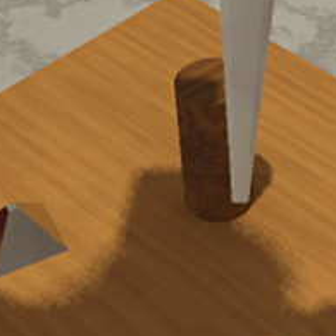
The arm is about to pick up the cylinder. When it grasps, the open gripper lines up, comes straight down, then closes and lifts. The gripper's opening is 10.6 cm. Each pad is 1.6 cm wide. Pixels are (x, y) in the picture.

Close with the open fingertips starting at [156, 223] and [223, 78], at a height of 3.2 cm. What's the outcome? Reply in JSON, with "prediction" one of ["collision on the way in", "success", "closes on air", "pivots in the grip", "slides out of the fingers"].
{"prediction": "success"}
